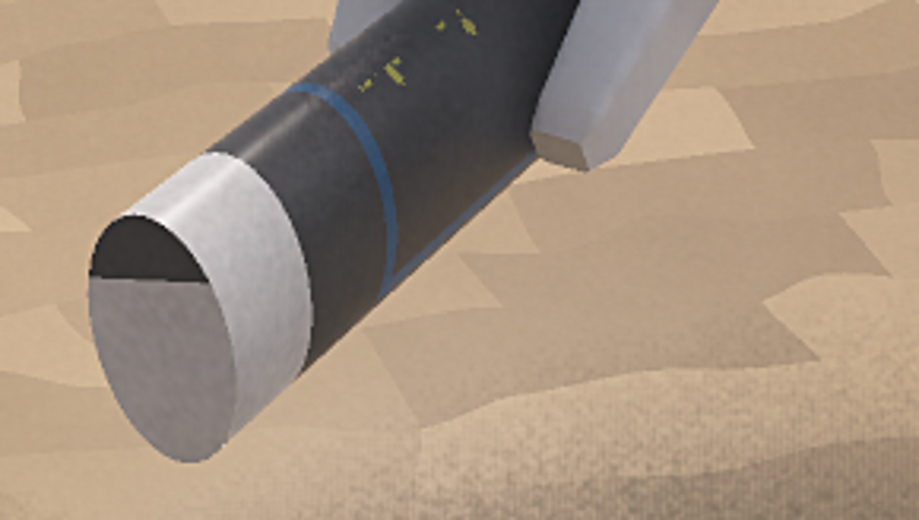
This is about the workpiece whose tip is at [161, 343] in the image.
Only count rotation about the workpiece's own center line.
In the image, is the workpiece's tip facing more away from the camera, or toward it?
Toward
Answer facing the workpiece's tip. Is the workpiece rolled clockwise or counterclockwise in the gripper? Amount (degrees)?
Counterclockwise, 18°
